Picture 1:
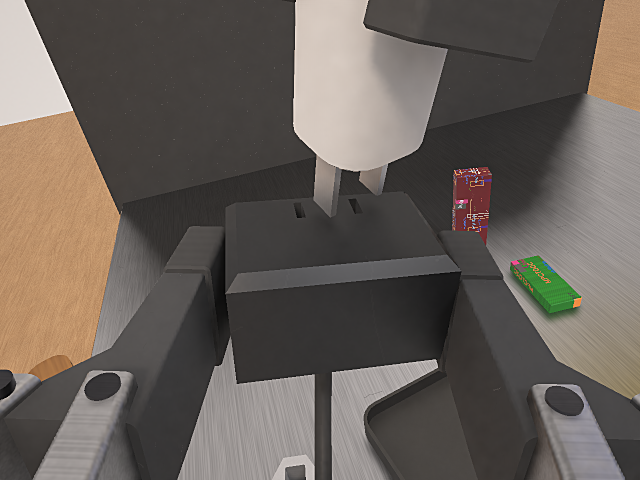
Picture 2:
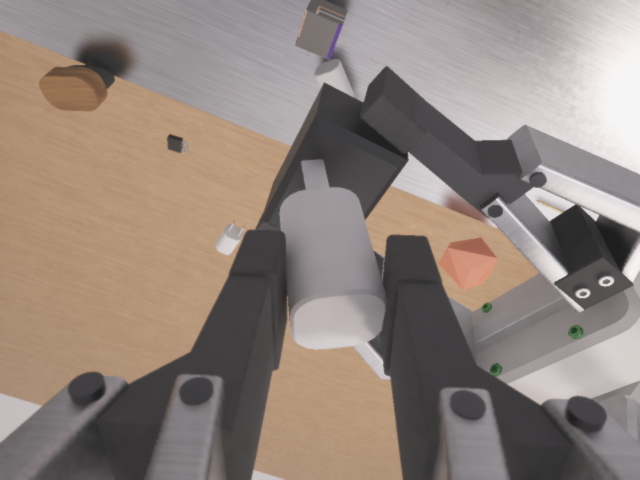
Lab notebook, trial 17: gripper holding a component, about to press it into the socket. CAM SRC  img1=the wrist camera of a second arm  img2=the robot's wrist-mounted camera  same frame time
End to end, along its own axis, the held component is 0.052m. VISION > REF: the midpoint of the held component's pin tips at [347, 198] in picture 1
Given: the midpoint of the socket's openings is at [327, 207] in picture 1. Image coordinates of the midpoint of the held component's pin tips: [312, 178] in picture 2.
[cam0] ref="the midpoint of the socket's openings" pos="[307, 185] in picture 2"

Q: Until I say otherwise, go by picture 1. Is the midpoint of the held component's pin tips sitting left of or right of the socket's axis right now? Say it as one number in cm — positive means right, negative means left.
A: 0.44
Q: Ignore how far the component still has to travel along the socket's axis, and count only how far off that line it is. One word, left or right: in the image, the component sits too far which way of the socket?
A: right
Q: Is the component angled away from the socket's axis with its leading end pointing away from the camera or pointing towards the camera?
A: Away
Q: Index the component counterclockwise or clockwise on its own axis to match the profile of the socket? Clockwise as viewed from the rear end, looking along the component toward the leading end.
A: Clockwise
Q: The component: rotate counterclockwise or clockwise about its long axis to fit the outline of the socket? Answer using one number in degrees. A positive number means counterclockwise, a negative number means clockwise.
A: -26
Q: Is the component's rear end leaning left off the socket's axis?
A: No
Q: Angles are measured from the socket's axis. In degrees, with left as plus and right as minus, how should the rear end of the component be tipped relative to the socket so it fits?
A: +3°
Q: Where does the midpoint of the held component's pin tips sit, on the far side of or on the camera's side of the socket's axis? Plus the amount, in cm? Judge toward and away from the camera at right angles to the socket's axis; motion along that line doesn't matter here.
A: Far side, 0.12 cm
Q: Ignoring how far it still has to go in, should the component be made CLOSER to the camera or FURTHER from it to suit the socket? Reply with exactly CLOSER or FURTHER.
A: CLOSER
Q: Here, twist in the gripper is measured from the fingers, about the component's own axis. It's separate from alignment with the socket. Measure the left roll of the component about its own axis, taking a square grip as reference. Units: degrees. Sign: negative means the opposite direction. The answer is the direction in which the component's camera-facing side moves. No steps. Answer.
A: 0
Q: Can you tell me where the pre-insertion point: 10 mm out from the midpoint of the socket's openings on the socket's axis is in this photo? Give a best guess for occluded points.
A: [329, 166]
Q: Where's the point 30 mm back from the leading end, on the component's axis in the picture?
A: [366, 71]
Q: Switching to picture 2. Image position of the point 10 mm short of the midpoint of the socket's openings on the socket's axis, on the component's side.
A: [303, 204]
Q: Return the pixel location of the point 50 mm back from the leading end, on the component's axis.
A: [338, 317]
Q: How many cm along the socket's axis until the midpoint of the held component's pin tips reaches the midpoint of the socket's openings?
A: 0.20 cm
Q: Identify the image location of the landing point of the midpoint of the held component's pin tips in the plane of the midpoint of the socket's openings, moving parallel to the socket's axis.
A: [313, 174]
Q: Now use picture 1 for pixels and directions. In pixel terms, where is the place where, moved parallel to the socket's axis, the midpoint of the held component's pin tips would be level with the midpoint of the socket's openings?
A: [347, 206]
